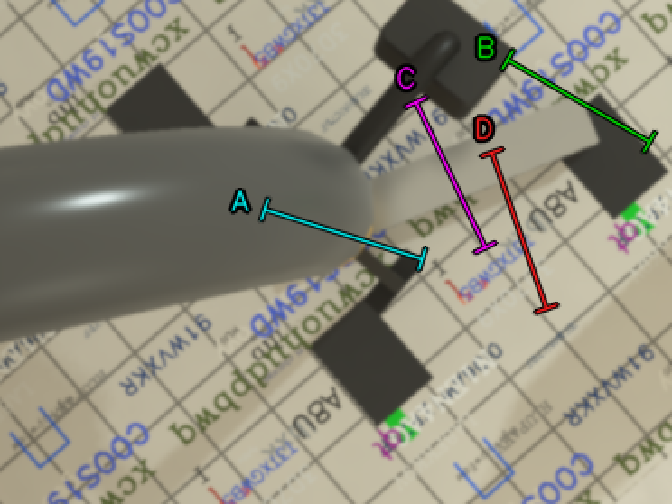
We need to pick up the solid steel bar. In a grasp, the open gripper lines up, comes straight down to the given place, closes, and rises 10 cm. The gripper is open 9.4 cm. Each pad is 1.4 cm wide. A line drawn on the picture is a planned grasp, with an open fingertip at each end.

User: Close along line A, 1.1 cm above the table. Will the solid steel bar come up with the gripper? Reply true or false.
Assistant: false
